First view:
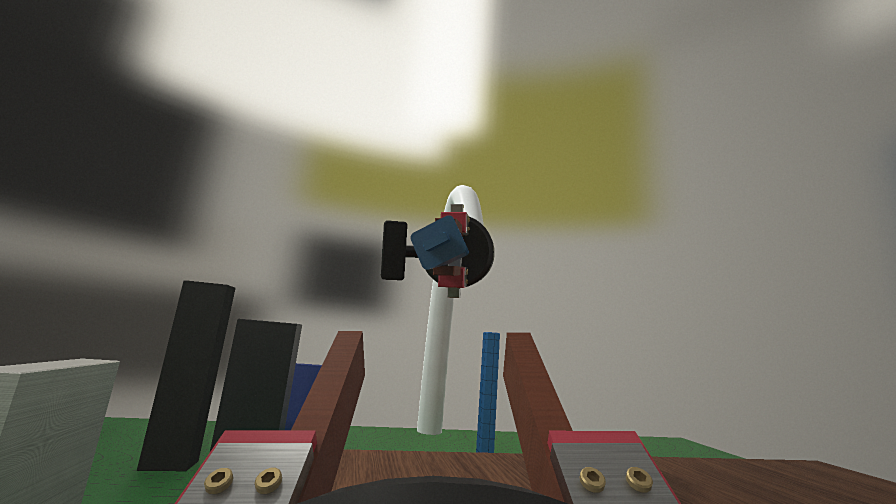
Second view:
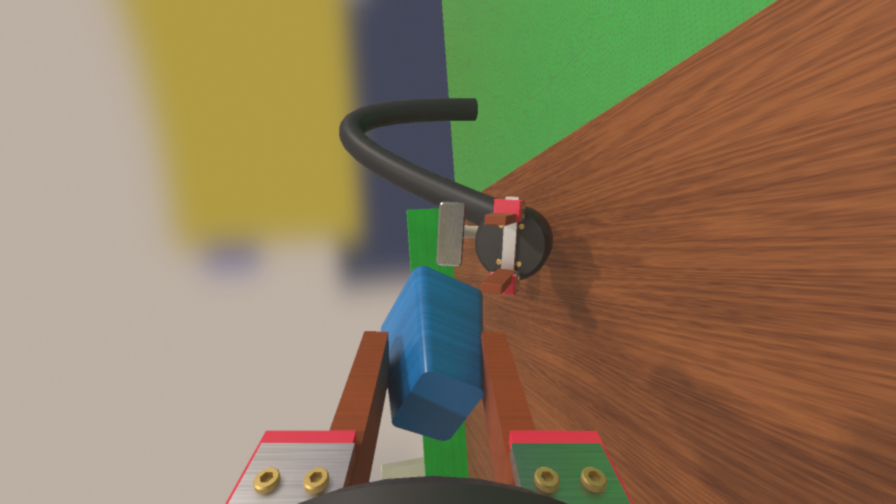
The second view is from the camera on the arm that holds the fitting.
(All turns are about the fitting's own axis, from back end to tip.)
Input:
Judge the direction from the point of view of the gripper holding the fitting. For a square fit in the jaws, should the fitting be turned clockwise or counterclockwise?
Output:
counterclockwise
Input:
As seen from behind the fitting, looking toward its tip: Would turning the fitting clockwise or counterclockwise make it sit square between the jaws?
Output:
counterclockwise
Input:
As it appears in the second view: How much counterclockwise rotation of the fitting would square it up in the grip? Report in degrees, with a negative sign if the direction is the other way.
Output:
+27
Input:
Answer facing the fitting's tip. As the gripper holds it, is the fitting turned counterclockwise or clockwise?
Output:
counterclockwise
